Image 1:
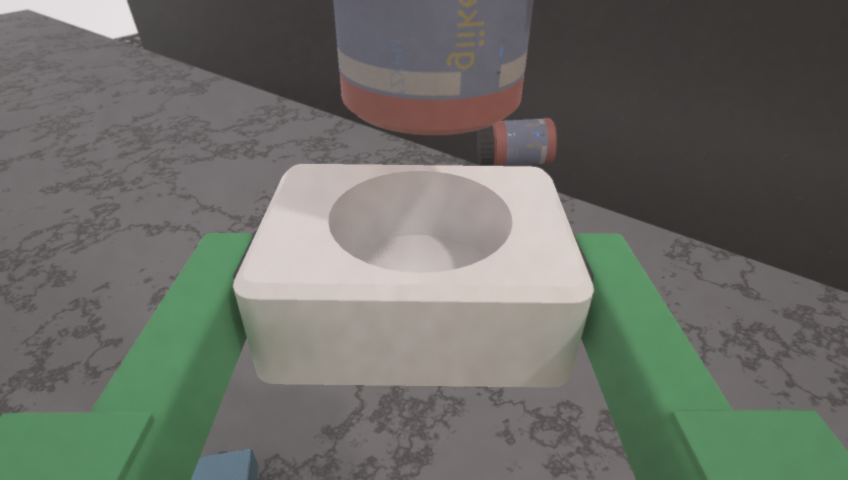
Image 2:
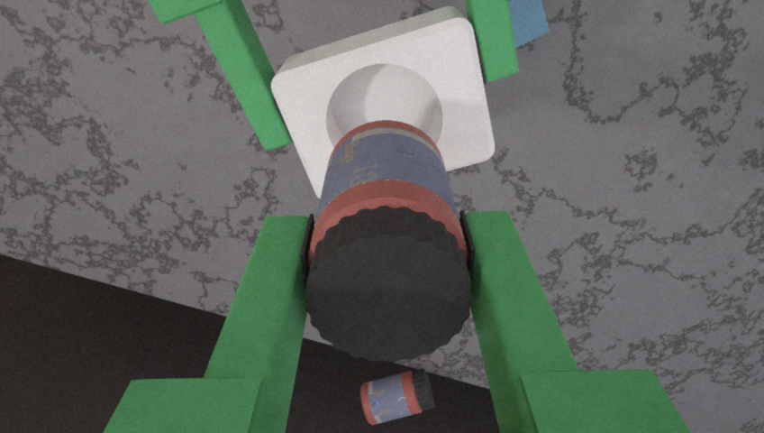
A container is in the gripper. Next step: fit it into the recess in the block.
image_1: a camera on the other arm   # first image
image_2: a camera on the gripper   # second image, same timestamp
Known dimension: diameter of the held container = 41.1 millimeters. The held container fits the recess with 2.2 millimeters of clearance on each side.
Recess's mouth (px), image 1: (420, 214)
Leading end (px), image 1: (431, 101)
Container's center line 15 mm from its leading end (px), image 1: (432, 34)
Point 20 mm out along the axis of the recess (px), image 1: (421, 140)
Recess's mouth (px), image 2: (384, 123)
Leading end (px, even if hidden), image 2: (385, 173)
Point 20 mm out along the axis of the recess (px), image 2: (384, 143)
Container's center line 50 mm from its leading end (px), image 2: (387, 259)
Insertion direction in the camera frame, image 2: [0.00, -0.53, 0.85]
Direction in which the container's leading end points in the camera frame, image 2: [0.00, -0.53, 0.85]
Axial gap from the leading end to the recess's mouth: 25.9 mm
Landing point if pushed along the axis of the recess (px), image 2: (385, 144)
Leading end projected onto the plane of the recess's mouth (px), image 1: (429, 196)
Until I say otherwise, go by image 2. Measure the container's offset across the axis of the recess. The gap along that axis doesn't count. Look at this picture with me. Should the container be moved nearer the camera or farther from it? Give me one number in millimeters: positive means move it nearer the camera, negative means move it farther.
+8.9 mm
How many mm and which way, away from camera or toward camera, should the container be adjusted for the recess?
8.9 mm toward the camera.
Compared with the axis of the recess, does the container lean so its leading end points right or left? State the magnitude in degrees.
0°
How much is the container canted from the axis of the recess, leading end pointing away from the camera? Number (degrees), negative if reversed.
0
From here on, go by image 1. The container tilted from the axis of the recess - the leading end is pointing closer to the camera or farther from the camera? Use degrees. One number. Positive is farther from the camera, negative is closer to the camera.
0
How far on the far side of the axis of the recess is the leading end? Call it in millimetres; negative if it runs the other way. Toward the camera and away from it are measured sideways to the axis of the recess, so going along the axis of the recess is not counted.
8.6
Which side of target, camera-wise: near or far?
Far.
